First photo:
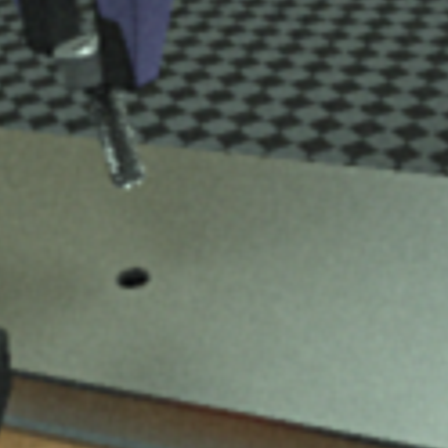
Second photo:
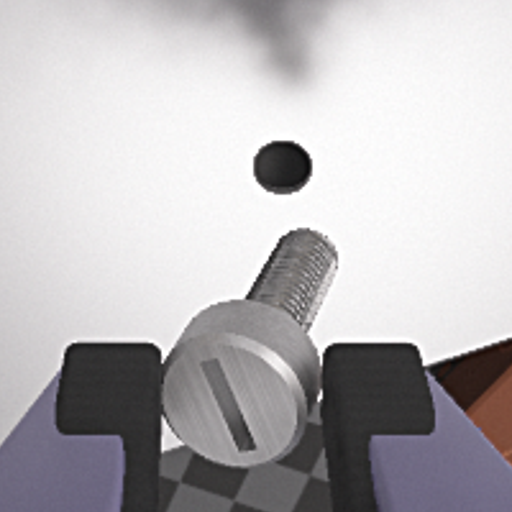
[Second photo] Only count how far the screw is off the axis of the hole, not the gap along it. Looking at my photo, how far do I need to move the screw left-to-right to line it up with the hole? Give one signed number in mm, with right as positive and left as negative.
-2.3 mm
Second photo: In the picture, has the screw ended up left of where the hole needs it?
No
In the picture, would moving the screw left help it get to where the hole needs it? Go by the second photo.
Yes
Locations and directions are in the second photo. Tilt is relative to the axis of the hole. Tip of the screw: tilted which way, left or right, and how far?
14° to the right
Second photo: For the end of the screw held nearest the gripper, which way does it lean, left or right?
left
